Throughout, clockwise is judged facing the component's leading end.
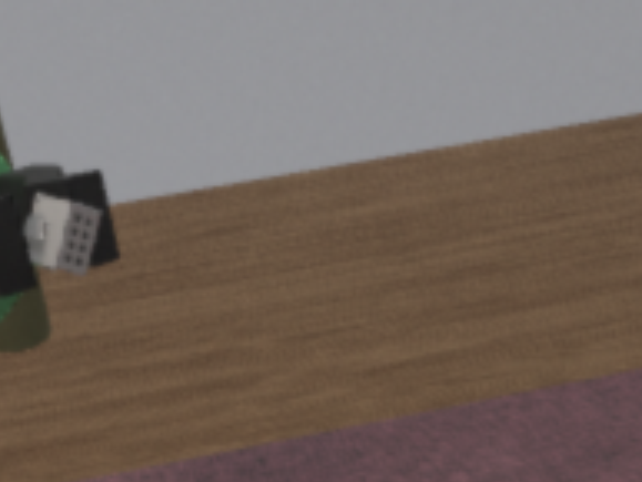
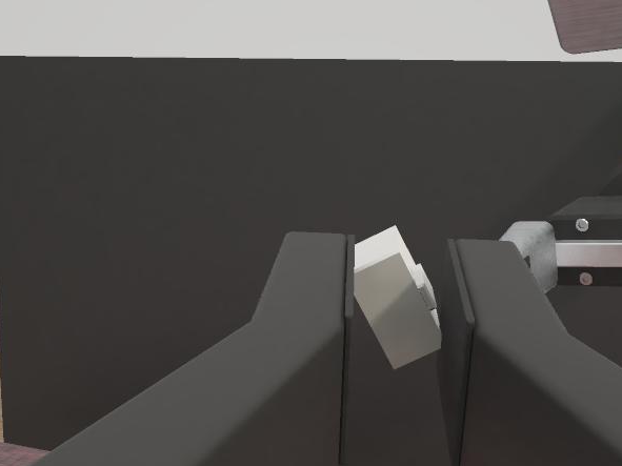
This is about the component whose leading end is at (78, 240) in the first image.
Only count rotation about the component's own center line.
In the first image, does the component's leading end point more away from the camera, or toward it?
Toward
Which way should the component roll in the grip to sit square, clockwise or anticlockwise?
Anticlockwise
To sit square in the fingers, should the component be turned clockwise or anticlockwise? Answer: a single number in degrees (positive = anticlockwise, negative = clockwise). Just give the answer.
29
